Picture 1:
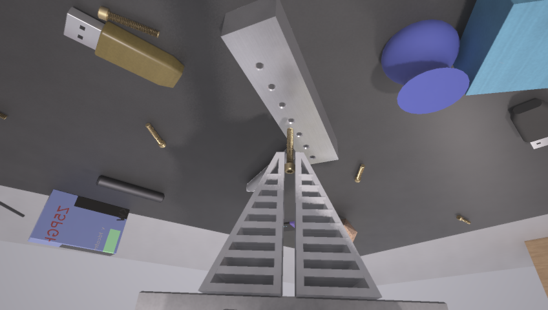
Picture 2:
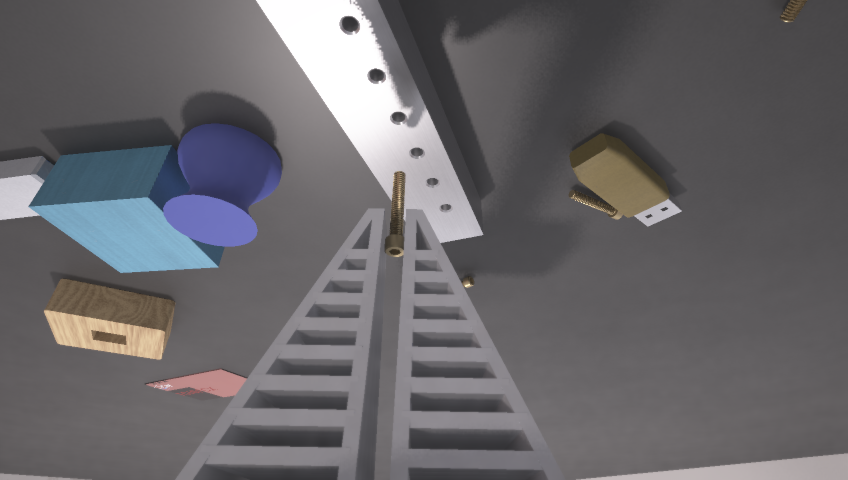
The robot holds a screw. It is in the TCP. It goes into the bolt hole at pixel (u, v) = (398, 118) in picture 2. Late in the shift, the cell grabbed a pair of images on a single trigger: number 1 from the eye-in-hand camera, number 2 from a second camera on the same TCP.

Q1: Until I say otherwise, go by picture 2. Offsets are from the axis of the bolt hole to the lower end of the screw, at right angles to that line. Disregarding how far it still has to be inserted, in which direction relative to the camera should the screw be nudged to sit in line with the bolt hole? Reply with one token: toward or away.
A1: toward

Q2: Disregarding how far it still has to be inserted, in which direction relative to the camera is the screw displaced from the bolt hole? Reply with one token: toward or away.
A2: away

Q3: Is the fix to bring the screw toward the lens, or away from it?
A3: Toward the lens, 7.6 mm.

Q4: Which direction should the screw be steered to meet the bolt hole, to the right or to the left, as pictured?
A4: It should be steered to the left.

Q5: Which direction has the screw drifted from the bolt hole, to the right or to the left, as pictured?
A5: It has drifted to the right.
